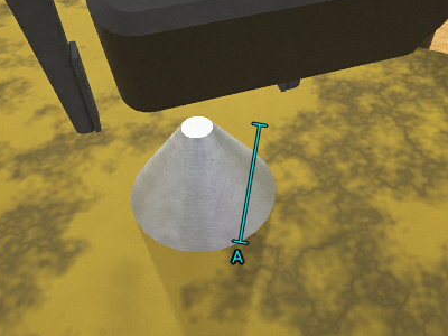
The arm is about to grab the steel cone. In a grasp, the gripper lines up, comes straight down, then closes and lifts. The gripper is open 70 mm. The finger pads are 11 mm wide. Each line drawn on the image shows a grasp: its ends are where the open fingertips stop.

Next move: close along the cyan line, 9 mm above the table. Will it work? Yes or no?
No
